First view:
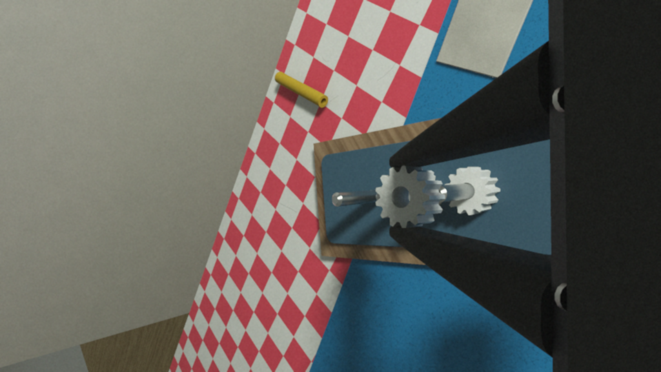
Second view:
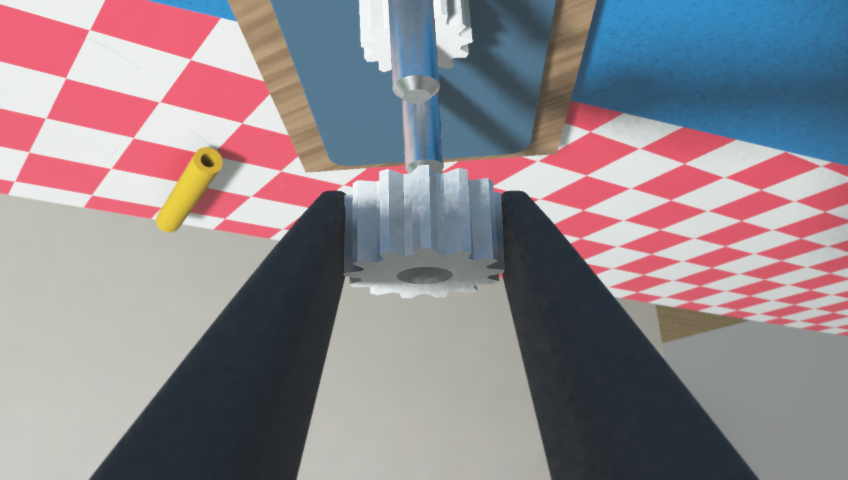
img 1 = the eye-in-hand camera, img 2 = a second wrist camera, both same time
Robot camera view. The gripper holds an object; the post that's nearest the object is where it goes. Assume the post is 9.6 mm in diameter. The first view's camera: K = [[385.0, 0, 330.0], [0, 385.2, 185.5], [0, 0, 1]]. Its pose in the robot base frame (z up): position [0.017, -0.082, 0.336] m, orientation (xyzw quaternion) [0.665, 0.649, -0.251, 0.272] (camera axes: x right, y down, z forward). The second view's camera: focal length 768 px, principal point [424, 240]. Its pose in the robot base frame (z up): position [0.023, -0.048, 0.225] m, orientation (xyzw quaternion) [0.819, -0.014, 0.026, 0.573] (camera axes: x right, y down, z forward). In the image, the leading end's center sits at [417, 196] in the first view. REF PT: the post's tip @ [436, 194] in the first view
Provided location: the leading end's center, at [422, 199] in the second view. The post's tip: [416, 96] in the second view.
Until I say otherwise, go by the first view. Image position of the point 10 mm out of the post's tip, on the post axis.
[427, 195]
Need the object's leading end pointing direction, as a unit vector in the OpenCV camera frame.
[0.68, 0.00, 0.73]
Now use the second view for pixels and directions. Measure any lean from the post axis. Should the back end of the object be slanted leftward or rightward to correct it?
It should be slanted rightward.
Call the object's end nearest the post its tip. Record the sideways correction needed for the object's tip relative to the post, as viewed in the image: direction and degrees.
Left, 2°
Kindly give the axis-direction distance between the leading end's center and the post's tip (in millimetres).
23.3 mm
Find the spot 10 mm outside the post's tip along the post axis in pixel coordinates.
[419, 140]
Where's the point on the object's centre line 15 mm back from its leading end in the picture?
[424, 275]
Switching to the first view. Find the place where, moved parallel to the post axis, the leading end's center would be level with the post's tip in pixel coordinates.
[440, 193]
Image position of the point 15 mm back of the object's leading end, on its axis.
[400, 197]
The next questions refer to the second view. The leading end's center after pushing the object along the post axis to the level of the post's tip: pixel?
[415, 91]
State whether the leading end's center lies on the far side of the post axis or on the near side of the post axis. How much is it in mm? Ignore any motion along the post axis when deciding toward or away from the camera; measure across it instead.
Near side, 1.8 mm
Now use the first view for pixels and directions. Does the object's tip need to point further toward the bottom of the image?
No
